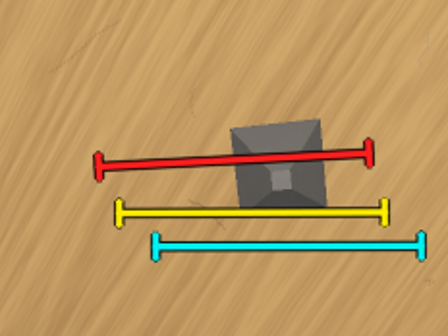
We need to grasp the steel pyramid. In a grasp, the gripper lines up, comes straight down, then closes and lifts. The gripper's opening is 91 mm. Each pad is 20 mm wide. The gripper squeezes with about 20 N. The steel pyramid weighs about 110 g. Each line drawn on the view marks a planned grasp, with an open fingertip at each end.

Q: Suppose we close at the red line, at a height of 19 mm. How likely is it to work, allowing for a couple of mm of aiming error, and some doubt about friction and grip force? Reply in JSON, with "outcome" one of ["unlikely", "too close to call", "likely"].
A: {"outcome": "likely"}
